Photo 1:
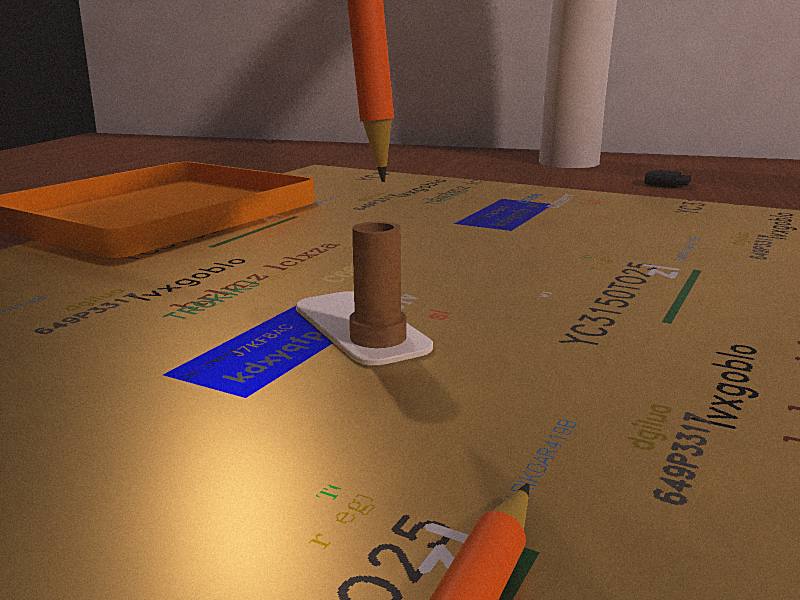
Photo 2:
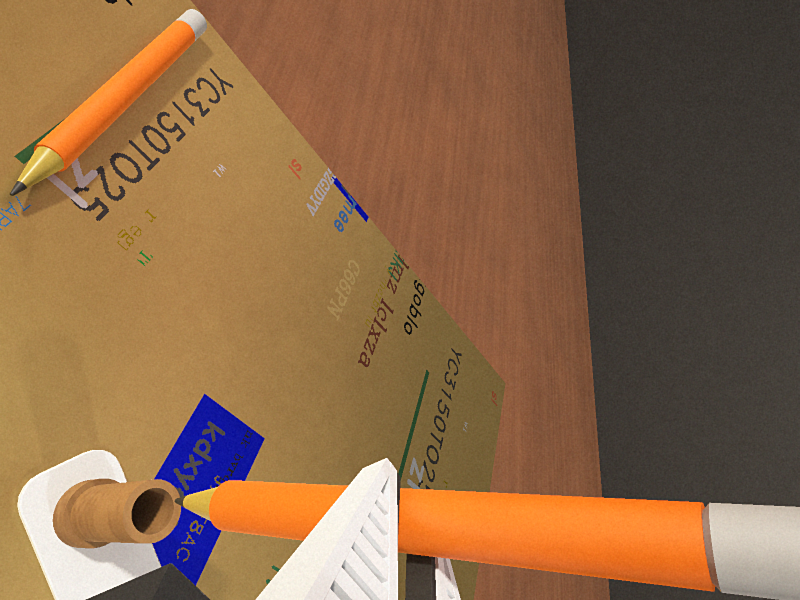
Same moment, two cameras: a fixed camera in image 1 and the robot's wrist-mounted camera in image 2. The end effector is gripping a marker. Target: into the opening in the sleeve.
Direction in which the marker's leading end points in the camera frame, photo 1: [0.10, 0.96, 0.26]
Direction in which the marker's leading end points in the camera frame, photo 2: [-0.84, 0.15, 0.53]

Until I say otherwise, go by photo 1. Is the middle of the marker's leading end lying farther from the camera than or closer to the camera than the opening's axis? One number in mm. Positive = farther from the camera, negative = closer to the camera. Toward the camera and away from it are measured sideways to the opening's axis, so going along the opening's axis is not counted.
-3

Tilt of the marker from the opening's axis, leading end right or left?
Right
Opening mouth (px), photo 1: (376, 227)
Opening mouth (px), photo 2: (153, 510)
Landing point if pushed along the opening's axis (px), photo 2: (144, 502)

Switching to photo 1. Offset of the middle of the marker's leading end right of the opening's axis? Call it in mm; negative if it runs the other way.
+3

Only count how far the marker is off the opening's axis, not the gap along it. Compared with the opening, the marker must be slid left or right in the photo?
Left
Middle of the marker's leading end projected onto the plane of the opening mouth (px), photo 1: (383, 228)
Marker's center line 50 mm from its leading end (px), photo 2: (312, 512)
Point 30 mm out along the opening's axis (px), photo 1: (375, 144)
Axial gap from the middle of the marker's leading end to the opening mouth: 17 mm
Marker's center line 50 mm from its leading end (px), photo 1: (368, 33)
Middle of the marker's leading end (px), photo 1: (383, 181)
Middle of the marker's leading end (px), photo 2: (176, 500)

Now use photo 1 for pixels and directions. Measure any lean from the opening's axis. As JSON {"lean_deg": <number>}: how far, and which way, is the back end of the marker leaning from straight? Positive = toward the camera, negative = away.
{"lean_deg": -5}

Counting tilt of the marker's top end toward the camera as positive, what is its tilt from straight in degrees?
-5°
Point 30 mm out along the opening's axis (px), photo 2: (211, 508)
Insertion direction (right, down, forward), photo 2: [-0.78, 0.25, 0.57]

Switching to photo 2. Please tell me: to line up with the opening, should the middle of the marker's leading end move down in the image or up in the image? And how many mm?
Down, 2 mm

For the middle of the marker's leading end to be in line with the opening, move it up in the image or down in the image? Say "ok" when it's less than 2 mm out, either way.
Down
